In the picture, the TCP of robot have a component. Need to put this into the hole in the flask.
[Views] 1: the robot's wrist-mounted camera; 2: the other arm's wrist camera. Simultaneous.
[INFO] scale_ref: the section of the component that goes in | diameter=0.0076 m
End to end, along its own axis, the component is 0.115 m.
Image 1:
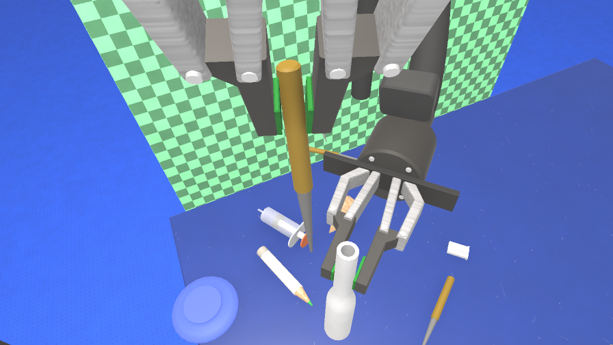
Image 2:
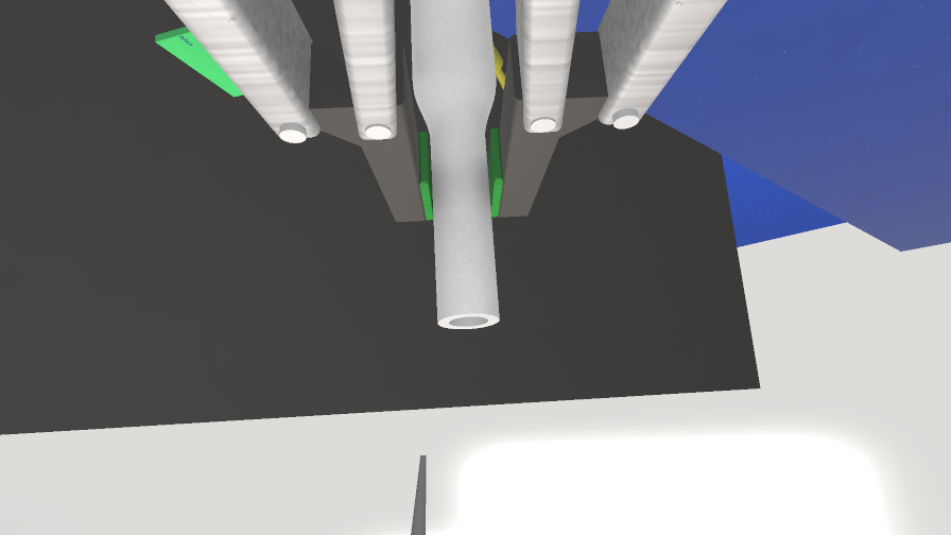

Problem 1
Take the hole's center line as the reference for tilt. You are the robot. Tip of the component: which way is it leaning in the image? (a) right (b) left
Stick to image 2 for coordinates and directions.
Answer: a
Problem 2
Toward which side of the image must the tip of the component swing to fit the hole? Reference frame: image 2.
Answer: Left
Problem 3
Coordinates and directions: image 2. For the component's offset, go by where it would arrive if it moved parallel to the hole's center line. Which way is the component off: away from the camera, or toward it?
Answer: away
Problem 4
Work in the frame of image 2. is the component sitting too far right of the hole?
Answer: no
